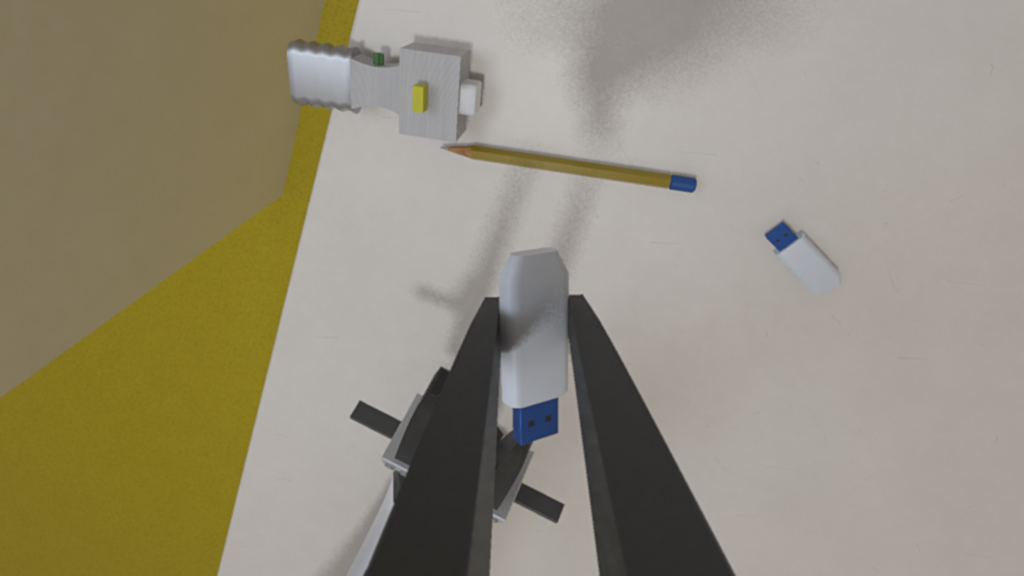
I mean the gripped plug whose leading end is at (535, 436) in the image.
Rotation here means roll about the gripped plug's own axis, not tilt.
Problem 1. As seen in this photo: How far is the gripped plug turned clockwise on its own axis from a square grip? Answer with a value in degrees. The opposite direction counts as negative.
-30
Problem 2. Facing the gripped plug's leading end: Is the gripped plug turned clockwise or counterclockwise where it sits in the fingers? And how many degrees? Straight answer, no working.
30° clockwise
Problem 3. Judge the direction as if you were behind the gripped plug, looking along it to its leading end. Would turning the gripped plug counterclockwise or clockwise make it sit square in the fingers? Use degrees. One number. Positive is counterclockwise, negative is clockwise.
-30
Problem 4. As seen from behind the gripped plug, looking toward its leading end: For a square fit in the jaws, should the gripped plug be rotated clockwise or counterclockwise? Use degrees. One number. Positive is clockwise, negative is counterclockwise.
+30
